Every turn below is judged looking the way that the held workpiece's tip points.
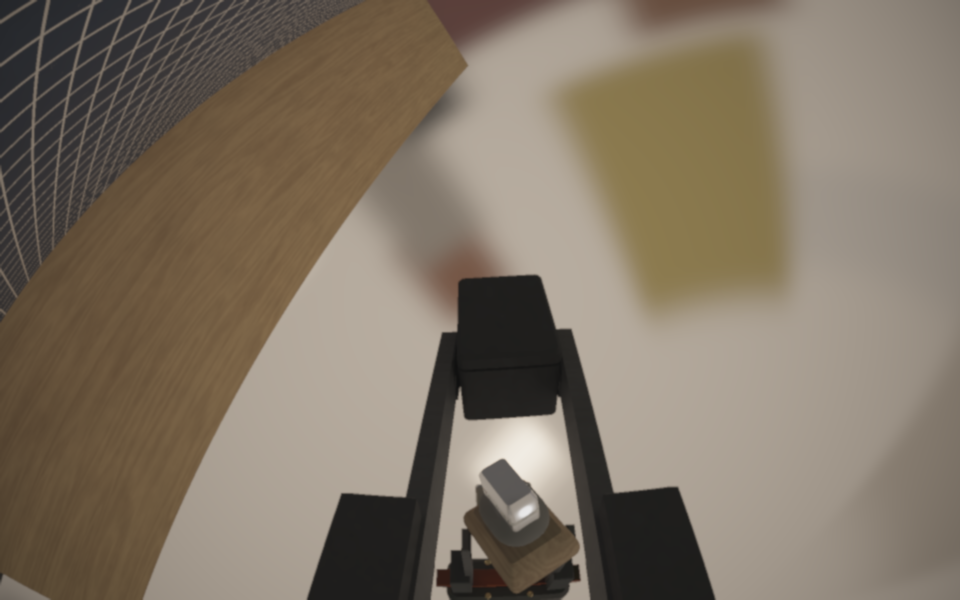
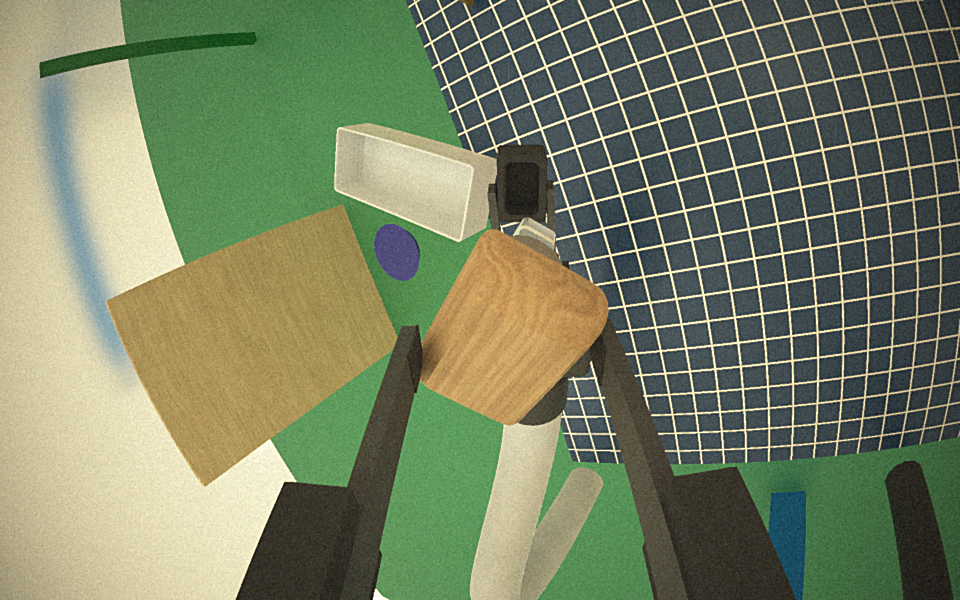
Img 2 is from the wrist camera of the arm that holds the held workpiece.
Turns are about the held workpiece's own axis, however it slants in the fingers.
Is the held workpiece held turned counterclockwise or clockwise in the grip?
Clockwise
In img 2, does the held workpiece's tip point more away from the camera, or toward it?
Away
